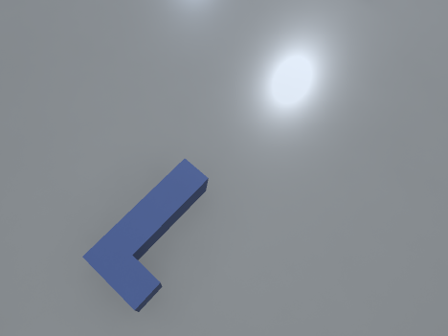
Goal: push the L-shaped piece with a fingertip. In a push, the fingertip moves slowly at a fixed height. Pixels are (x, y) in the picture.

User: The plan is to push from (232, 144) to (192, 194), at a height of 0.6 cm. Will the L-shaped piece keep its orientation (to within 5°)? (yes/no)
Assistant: yes
